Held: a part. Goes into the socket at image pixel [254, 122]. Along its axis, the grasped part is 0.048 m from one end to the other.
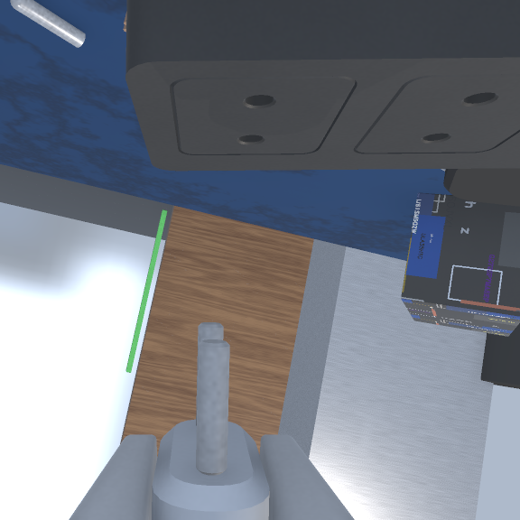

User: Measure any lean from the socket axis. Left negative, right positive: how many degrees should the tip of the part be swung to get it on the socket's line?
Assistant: -2°

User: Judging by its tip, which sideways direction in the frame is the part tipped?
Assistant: Right

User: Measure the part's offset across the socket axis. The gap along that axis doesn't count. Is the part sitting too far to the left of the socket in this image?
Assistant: Yes

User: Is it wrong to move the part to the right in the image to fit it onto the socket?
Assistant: No

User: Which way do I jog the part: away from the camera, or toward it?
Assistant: away

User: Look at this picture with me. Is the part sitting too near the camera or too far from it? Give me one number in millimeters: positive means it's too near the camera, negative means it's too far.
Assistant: +13.9 mm

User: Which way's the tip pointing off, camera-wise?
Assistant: Toward the camera.

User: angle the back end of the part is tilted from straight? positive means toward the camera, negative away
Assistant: -9°
